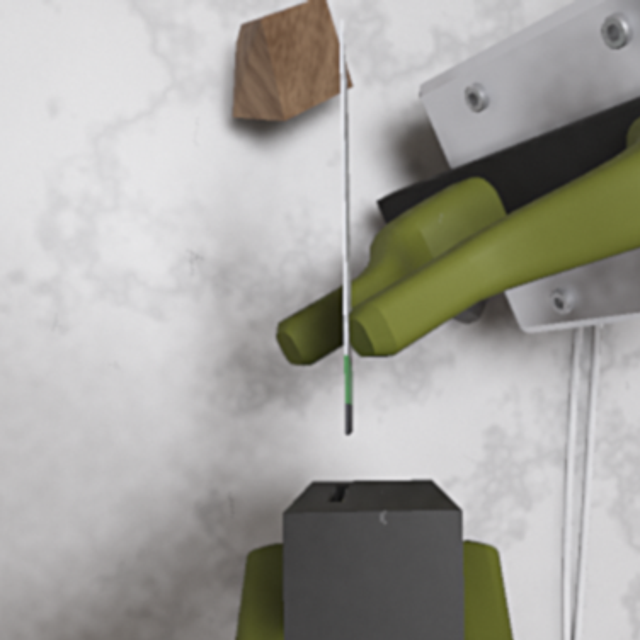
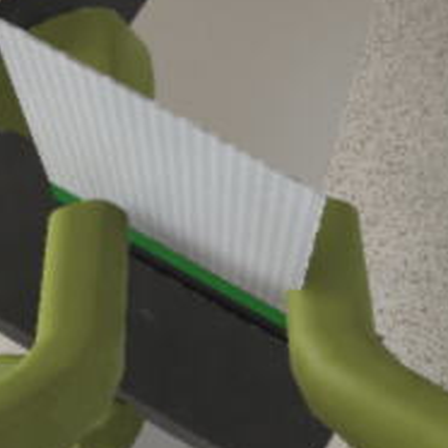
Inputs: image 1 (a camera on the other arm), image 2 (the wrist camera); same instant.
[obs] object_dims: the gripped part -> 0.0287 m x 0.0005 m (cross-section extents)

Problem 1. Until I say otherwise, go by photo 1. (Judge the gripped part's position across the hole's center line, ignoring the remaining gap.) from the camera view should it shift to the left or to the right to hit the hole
to the left
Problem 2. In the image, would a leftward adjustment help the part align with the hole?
Yes
